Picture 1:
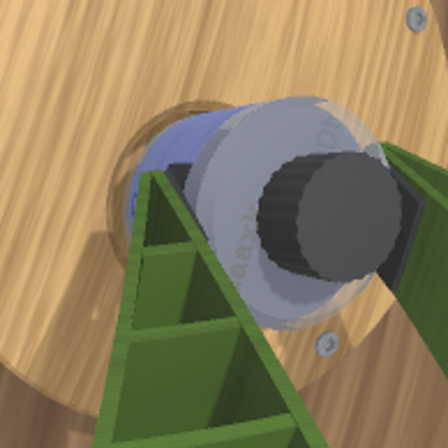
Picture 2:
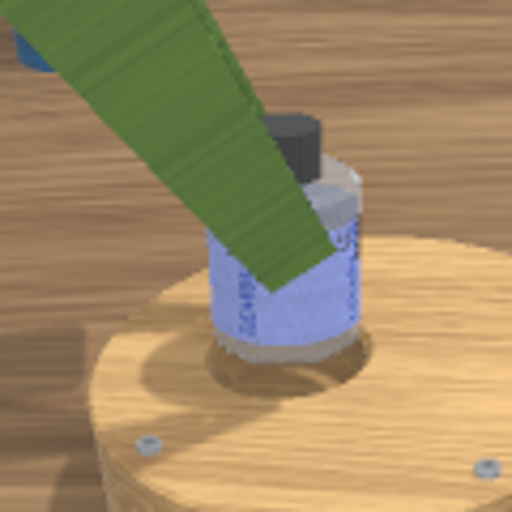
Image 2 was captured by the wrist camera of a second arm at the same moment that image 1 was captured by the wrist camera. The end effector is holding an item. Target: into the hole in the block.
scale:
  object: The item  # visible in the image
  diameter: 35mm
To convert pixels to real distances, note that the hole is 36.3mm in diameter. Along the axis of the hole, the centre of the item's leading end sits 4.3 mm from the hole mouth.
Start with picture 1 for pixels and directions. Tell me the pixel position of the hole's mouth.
(200, 202)

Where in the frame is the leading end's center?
(204, 205)

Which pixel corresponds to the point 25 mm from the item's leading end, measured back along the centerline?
(262, 210)

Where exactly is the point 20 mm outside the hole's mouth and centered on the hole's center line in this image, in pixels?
(249, 213)

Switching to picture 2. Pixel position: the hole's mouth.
(289, 351)

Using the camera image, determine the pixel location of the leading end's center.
(287, 334)

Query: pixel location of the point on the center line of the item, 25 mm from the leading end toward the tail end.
(284, 236)

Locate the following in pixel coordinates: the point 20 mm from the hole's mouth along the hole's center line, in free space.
(281, 277)

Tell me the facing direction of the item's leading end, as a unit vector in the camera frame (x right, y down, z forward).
[-0.03, 0.89, 0.46]

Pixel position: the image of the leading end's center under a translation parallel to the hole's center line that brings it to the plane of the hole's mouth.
(288, 349)

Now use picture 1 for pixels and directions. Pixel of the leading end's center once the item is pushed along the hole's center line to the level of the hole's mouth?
(195, 202)

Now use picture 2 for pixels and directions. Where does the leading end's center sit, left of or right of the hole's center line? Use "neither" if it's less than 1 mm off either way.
neither

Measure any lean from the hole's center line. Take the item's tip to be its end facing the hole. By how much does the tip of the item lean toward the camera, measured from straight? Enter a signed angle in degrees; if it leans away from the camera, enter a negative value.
3.3°

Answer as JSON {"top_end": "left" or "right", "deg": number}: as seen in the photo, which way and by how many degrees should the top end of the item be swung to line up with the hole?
{"top_end": "left", "deg": 3.7}

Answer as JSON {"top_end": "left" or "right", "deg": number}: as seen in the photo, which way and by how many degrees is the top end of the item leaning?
{"top_end": "right", "deg": 3.7}
